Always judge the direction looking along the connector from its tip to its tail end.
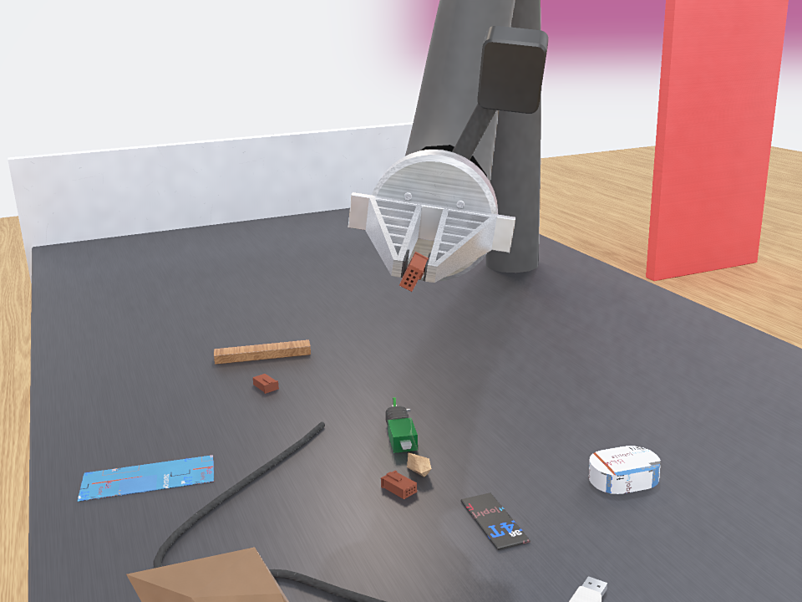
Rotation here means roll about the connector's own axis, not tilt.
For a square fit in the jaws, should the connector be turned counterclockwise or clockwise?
Counterclockwise
